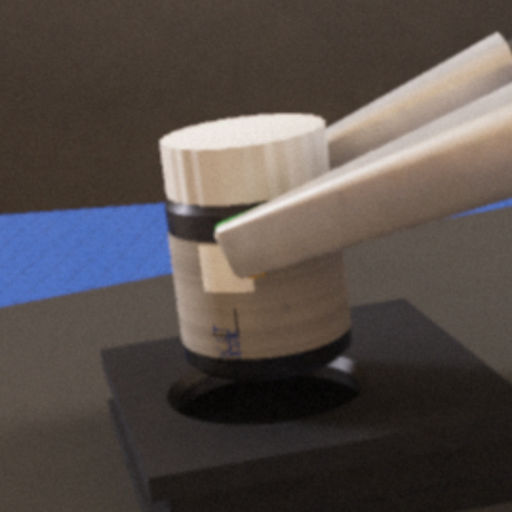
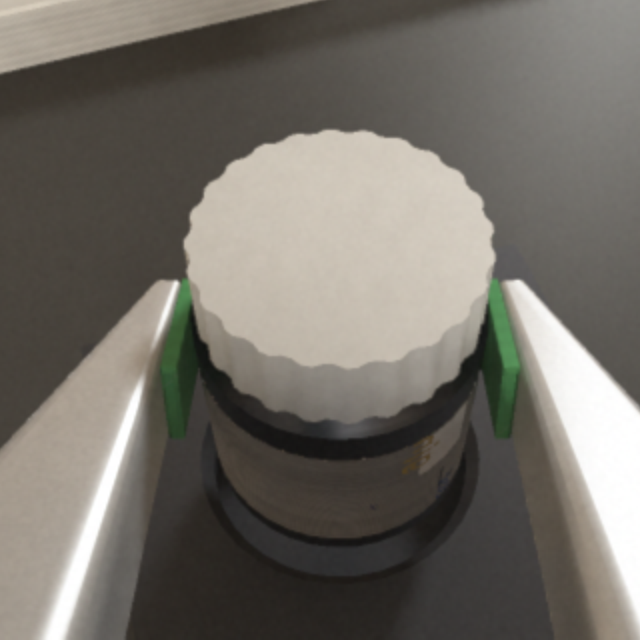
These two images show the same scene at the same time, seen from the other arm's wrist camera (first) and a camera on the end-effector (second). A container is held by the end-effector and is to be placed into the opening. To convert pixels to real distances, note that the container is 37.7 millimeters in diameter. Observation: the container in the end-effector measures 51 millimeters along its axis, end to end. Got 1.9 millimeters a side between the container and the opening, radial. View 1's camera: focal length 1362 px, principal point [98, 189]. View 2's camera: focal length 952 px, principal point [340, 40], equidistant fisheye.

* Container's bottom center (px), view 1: [268, 353]
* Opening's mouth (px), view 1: [266, 385]
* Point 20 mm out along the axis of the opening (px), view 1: [256, 301]
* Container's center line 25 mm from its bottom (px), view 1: [255, 246]
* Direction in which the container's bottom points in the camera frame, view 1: [0.14, 0.97, 0.20]
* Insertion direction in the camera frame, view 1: [0.14, 0.97, 0.20]
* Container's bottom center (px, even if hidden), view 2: [340, 442]
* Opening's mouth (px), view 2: [340, 455]
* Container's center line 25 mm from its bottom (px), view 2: [340, 358]
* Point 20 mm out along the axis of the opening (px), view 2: [340, 395]
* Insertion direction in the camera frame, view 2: [0.00, 0.78, 0.62]
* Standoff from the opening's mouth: 7.5 mm
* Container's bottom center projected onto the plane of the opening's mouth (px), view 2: [340, 462]
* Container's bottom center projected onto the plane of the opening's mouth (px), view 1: [272, 385]
